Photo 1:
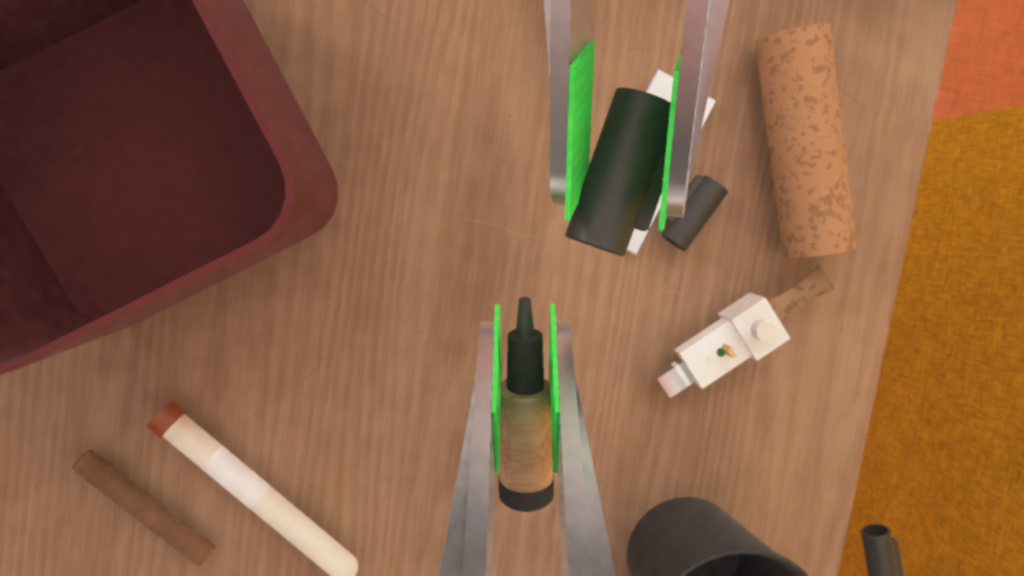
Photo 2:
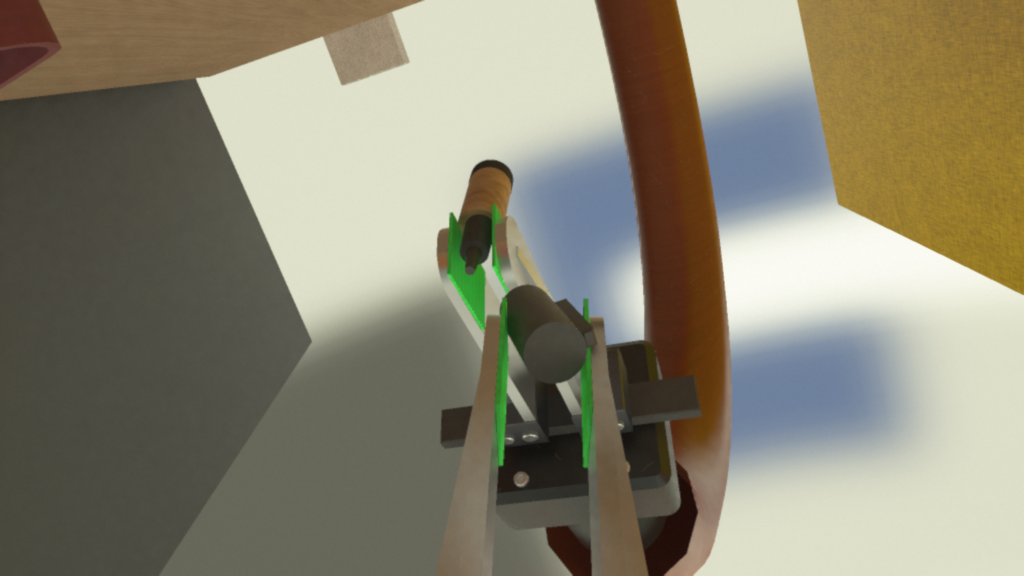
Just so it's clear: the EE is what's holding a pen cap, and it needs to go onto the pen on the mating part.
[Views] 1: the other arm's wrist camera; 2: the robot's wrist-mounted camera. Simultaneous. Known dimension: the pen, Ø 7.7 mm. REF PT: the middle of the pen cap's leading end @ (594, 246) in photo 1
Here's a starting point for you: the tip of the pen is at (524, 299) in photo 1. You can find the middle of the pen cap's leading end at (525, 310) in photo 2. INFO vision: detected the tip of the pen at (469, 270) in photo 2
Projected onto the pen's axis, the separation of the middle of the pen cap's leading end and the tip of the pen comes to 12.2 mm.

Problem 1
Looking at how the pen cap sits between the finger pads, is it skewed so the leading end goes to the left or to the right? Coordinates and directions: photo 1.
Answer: Left
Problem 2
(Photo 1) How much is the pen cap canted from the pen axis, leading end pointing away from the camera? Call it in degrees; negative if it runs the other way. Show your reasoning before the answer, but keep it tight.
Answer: If it were straight, the pen cap would be seen about 72° from end-on
It's seen about 91° from end-on
Its tail end leans 91 - 72 = 19° further from the camera, so its leading end points nearer to the camera
=> -19
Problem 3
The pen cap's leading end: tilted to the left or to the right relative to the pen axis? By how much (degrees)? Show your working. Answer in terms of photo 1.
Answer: Leading end at (594, 246)
20 mm back along its center line: (630, 142)
If it were straight, that would be at (597, 137)
The difference has a component of 36.3 px to the right
At about 5.66 px/mm, that's 36.3 / 5.66 = 6.4 mm
Its tail end leans asin(6.4 / 20) = 19° that way, so its leading end points to the left
=> Left, 19°
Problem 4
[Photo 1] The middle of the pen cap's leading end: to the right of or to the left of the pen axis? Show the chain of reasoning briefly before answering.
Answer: Leading end at (594, 246), pen at (524, 299)
Gap along the axis ≈ 12.2 mm
Pushed straight on, it lands at (592, 308)
Its miss has a component of 67.9 px to the right
Scale that way ≈ 5.21 px/mm
Offset = 67.9 / 5.21 = 13.0 mm
=> Right
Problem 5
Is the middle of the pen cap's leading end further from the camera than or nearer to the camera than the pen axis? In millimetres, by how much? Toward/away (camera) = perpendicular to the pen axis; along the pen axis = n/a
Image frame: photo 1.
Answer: Nearer, 4.2 mm
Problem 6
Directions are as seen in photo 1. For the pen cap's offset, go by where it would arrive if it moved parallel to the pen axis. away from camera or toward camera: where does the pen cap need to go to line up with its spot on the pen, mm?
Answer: away from camera, 4.2 mm
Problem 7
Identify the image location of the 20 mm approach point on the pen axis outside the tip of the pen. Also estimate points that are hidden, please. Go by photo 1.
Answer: (523, 199)
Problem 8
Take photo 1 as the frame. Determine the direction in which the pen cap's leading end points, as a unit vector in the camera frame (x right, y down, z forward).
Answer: [-0.33, 0.94, 0.07]
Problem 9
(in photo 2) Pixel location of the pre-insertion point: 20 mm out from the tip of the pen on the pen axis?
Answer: (456, 324)
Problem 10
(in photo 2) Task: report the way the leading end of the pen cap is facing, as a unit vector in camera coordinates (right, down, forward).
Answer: [-0.17, -0.24, 0.96]
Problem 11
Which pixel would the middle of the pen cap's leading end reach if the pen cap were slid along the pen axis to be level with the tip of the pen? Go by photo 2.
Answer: (529, 278)
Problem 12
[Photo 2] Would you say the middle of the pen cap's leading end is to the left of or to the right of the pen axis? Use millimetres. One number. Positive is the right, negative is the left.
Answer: 13.7
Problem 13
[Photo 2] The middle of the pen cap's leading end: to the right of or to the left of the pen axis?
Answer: Right
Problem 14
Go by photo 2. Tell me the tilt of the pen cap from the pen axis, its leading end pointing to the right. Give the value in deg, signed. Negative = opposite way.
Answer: -11
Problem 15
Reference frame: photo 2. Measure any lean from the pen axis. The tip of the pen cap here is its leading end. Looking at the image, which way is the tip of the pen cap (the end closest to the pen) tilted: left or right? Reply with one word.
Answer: left
